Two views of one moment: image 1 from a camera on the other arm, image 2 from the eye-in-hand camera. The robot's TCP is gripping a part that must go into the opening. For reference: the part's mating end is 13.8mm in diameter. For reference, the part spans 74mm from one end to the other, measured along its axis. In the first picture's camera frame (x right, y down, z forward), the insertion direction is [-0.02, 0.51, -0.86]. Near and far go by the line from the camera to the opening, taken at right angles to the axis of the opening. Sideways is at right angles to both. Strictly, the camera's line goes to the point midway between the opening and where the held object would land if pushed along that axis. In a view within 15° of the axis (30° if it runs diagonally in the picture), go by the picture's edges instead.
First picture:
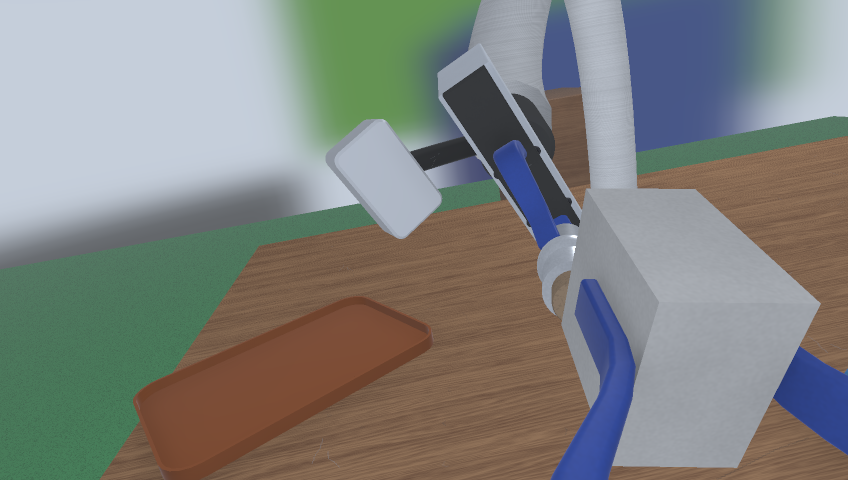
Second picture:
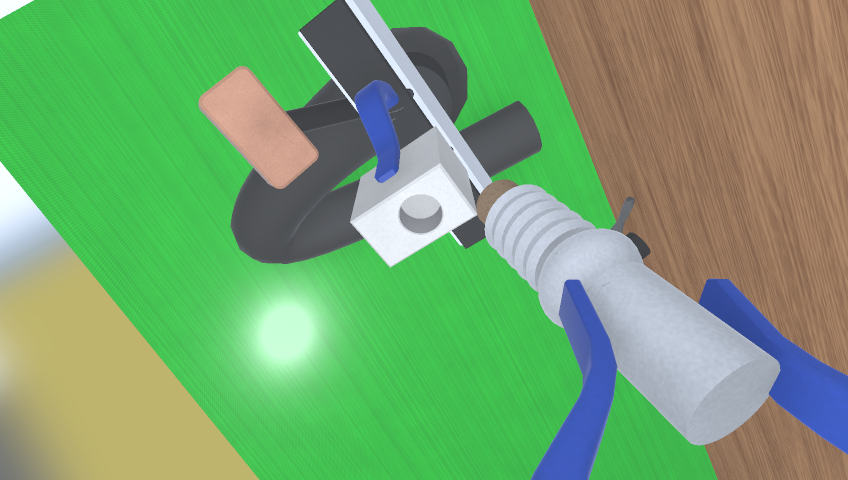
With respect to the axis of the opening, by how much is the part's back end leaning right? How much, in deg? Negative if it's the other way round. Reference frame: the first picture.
3

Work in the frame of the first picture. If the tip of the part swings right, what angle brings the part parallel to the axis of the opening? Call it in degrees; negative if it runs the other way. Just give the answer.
3

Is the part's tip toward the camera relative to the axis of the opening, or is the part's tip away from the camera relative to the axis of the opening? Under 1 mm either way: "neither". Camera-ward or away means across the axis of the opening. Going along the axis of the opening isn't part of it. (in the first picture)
away

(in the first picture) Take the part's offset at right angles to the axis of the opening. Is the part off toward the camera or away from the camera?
away from the camera

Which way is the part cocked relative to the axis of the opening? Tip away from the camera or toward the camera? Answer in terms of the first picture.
toward

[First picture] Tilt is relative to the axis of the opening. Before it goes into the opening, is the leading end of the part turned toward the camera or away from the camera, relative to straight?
toward
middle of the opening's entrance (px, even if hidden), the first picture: [618, 271]
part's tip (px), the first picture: [576, 303]
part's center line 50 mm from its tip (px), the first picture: [568, 258]
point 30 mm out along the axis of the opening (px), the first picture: [583, 210]
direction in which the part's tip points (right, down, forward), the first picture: [-0.23, 0.22, -0.95]
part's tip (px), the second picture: [497, 201]
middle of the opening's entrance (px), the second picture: [420, 215]
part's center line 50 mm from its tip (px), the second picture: [625, 310]
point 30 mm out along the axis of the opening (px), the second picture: [422, 265]
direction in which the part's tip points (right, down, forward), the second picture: [-0.37, -0.48, 0.79]
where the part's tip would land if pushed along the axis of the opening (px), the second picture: [488, 172]
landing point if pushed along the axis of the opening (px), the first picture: [597, 355]
